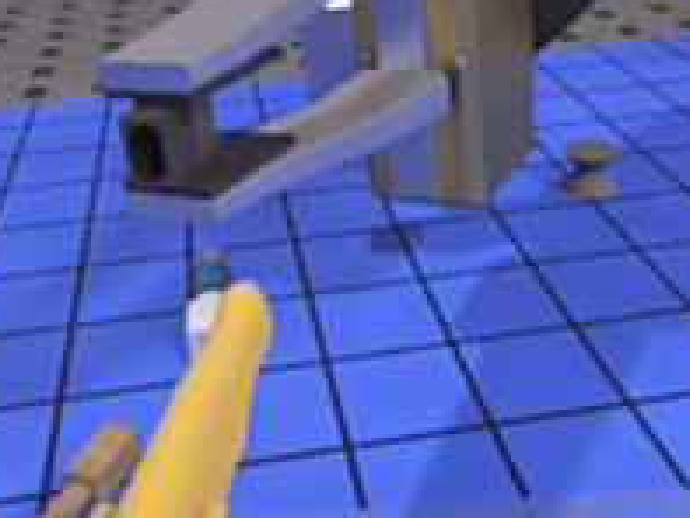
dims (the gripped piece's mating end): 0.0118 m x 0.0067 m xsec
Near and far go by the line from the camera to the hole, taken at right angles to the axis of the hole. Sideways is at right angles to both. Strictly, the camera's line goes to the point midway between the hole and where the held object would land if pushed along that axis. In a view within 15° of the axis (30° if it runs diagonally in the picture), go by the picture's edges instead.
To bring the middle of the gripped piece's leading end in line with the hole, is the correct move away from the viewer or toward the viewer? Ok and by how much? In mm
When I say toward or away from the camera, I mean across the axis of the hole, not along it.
Toward, 7.6 mm
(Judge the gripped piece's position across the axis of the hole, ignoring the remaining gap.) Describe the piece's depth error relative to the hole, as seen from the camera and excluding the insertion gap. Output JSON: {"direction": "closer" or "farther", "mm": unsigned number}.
{"direction": "farther", "mm": 7.6}
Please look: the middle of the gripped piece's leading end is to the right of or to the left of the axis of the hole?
Right
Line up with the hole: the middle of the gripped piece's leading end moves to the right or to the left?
Left
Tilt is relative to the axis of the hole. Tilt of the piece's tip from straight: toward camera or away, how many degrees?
Away, 18°
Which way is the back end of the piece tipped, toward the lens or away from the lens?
Toward the lens
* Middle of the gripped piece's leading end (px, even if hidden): [249, 309]
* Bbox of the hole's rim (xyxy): [127, 124, 166, 182]
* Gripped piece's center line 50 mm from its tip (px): [212, 408]
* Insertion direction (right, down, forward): [0.17, -0.41, 0.90]
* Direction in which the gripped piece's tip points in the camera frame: [0.00, -0.17, 0.99]
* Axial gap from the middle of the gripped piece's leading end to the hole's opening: 12.6 mm
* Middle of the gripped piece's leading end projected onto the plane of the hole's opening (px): [265, 277]
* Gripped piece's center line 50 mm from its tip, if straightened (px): [156, 488]
